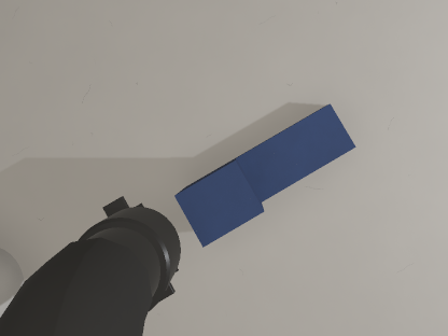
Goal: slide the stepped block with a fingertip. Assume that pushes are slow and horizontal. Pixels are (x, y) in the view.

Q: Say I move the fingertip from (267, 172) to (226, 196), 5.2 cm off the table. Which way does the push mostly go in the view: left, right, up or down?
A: left

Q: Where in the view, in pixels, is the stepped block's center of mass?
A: (245, 183)

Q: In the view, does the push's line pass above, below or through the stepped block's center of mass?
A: Through it

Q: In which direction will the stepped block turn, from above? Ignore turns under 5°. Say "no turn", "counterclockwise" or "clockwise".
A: no turn
